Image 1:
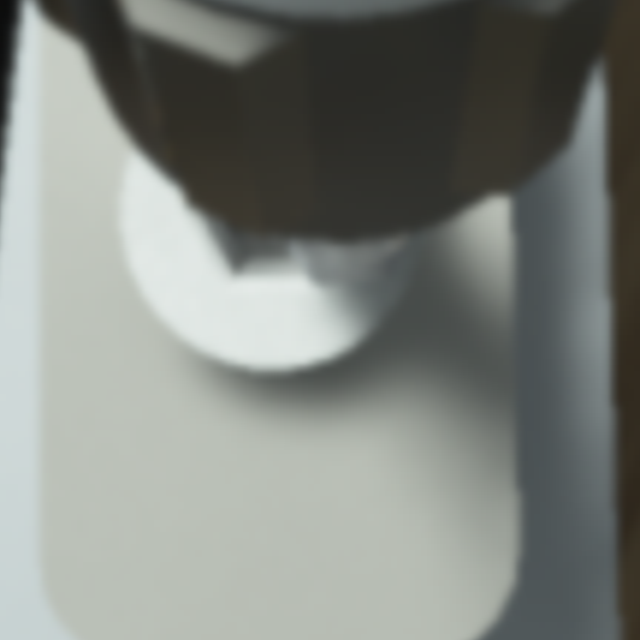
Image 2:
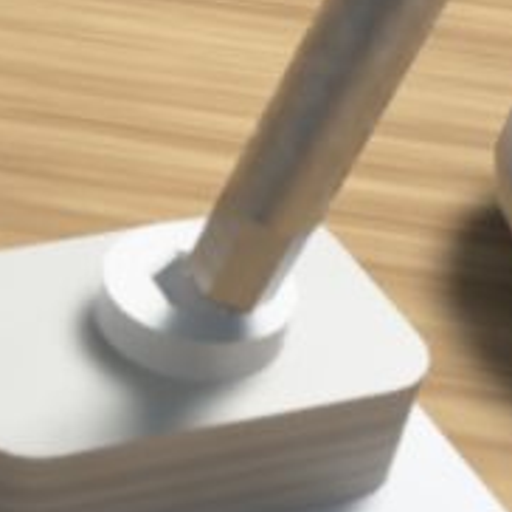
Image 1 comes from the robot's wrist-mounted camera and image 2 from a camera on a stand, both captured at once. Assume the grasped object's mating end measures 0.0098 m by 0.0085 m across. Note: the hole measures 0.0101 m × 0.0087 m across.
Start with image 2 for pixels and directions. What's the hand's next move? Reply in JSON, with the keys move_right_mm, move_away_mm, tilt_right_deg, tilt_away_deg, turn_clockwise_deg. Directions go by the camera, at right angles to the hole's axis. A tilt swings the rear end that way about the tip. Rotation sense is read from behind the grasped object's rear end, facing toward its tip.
{"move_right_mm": -2.6, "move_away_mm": 4.0, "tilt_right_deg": -13, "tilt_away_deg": -8, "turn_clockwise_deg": 0}
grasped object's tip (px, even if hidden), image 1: (346, 215)
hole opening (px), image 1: (273, 209)
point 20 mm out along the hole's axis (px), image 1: (257, 238)
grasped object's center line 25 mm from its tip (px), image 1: (345, 130)
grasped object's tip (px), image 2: (225, 287)
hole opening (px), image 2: (199, 281)
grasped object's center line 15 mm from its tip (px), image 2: (295, 162)
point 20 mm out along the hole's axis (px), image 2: (240, 114)
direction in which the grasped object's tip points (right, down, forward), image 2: [-0.30, 0.74, 0.60]
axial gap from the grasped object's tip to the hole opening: 2.9 mm
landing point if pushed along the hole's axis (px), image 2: (219, 310)
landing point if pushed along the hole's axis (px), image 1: (347, 211)
